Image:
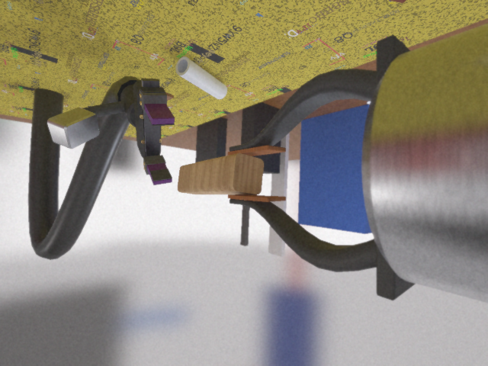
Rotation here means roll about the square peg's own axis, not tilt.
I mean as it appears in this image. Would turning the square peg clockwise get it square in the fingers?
No

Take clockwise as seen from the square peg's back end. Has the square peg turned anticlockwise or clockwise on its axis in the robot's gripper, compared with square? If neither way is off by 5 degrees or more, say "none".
Clockwise
